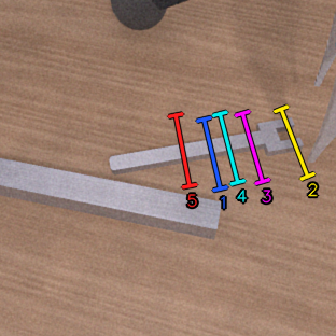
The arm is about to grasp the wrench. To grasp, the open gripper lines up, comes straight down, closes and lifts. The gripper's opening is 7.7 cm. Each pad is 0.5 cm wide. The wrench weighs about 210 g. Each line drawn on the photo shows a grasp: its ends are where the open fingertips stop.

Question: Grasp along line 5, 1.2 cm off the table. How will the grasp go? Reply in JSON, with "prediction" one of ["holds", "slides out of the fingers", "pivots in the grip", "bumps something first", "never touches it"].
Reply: {"prediction": "never touches it"}
